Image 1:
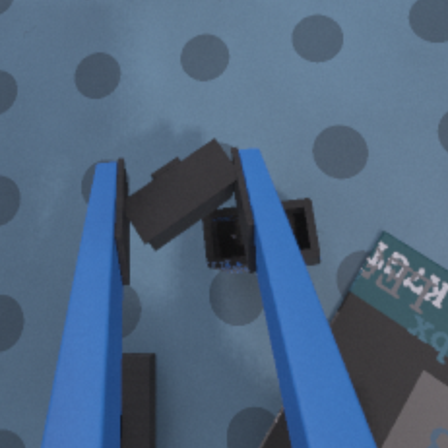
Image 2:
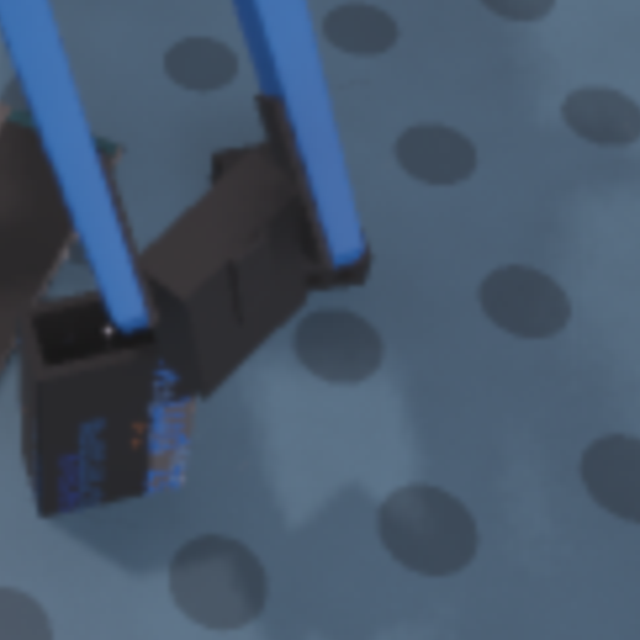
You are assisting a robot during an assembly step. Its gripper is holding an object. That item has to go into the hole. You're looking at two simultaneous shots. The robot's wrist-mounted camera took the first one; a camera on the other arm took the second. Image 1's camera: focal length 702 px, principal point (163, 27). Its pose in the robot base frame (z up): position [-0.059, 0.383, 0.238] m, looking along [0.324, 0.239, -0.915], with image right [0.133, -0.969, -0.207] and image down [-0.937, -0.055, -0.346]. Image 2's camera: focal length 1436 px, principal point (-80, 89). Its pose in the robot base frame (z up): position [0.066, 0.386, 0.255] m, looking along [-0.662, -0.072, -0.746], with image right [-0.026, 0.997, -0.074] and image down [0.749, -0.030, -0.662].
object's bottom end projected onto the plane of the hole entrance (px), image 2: (232, 341)
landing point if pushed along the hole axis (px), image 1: (184, 209)
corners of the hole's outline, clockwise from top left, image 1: (209, 217), (304, 206), (310, 248), (214, 259)
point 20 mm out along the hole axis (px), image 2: (112, 246)
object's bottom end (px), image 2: (233, 334)

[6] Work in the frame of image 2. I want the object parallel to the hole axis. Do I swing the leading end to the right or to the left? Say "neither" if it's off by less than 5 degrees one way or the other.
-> left

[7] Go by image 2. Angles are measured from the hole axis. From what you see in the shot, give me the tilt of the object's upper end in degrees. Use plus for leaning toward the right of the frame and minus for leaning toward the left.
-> -9°
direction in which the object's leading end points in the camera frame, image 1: [0.04, 0.37, 0.93]
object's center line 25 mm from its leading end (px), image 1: (180, 192)

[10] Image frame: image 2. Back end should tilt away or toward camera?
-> away

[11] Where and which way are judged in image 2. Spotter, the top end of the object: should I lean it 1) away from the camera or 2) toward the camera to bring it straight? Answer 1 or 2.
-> 1
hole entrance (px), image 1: (259, 233)
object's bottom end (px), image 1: (183, 209)
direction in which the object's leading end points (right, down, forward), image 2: [0.23, 0.62, 0.75]

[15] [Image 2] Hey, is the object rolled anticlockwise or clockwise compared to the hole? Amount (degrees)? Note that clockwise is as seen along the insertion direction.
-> anticlockwise, 29 degrees

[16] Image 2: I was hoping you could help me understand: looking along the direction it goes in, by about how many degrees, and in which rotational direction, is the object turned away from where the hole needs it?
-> 29° counterclockwise
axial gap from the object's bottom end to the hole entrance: 1.9 mm

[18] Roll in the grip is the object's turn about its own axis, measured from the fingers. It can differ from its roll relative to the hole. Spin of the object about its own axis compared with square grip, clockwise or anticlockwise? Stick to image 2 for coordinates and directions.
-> anticlockwise
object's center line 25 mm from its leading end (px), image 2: (220, 240)
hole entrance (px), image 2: (108, 325)
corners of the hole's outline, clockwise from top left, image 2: (29, 315), (169, 284), (189, 335), (45, 367)

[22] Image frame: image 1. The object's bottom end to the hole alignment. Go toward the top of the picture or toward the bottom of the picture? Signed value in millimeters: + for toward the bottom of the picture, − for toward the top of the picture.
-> +5.5

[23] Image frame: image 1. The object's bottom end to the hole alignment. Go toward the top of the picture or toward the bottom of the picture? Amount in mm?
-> down, 5.5 mm
